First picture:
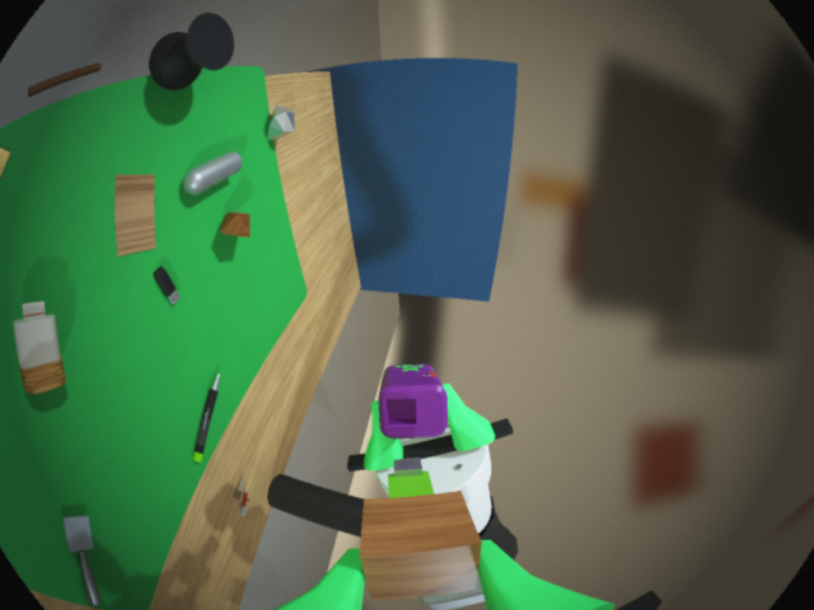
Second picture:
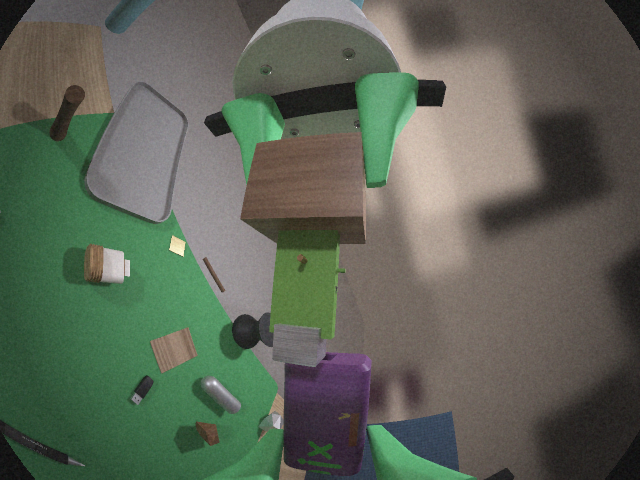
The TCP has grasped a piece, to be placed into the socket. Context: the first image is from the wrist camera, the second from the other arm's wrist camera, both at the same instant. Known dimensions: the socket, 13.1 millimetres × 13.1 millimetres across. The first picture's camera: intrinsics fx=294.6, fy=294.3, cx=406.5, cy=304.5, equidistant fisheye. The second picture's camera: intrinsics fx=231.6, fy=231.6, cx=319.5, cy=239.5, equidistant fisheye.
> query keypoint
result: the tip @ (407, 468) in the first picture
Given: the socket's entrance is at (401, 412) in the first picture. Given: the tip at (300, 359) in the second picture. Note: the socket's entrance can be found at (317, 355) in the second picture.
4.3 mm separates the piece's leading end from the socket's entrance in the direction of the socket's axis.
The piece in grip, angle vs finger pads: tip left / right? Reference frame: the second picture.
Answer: left
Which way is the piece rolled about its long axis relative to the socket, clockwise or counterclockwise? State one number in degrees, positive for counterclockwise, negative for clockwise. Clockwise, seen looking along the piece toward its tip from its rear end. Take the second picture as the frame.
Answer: 1.7
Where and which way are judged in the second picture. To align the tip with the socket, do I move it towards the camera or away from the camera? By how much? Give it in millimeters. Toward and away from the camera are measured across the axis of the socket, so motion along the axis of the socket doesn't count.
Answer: away, 27.8 mm
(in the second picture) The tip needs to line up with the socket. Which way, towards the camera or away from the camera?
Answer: away
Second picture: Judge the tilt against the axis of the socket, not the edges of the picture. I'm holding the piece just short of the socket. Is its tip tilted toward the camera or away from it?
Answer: Away from the camera.
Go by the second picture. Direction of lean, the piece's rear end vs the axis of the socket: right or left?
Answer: right
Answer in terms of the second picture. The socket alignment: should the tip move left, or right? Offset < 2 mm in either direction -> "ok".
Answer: right
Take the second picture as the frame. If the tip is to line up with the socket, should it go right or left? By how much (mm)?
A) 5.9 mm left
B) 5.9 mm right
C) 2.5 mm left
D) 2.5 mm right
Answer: B
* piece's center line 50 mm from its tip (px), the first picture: (417, 542)
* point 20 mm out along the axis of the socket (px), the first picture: (402, 430)
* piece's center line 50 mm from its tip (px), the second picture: (312, 199)
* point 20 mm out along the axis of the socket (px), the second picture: (319, 309)
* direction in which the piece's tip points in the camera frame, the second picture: [-0.07, 0.96, -0.26]
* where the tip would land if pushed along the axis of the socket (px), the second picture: (299, 372)
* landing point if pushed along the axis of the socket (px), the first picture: (407, 464)
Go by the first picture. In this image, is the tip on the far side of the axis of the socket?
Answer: yes
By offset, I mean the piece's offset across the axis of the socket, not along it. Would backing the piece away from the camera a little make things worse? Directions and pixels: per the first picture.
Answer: Yes
